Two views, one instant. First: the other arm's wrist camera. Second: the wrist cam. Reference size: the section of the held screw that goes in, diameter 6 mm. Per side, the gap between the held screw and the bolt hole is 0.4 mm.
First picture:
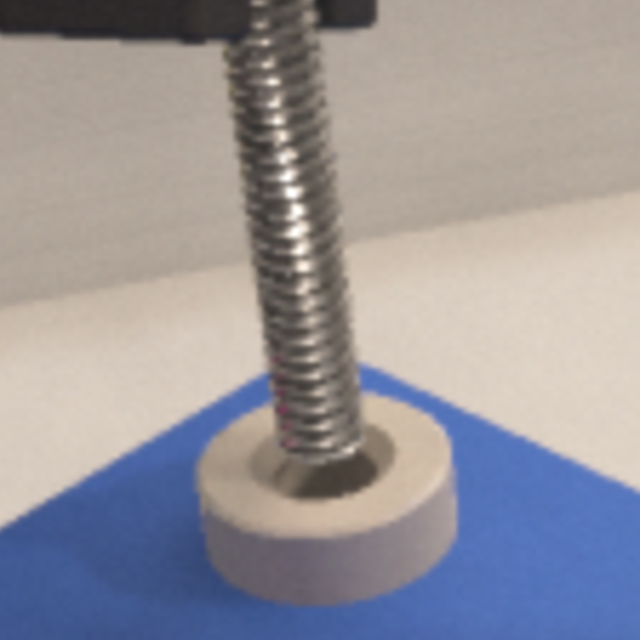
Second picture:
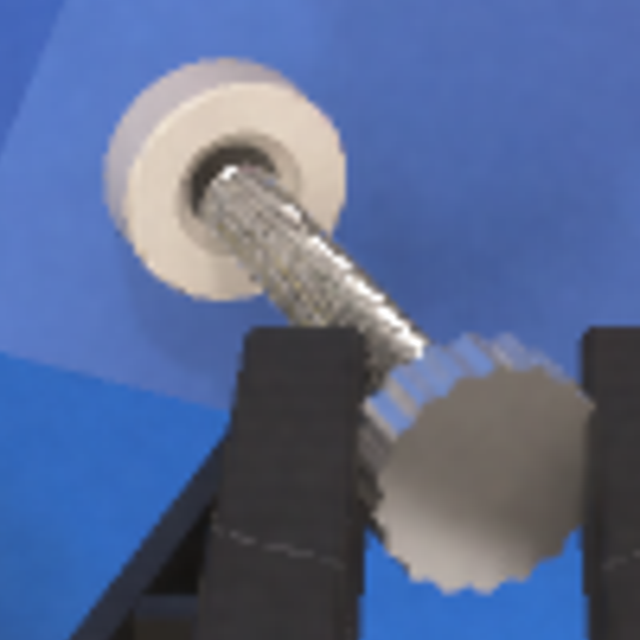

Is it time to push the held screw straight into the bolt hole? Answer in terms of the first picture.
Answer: Yes. It's lined up and straight, so push it straight in.
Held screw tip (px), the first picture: [322, 441]
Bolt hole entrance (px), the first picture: [322, 458]
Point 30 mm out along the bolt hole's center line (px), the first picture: [268, 44]
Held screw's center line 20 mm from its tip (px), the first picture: [287, 171]
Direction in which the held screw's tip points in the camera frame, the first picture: [0.07, 0.85, 0.53]
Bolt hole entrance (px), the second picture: [240, 194]
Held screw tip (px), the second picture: [240, 201]
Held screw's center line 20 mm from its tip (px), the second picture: [342, 313]
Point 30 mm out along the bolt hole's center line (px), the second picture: [399, 370]
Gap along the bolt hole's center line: 1.1 mm
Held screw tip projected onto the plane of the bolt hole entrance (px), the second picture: [235, 195]
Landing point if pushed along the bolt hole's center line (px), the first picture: [324, 455]
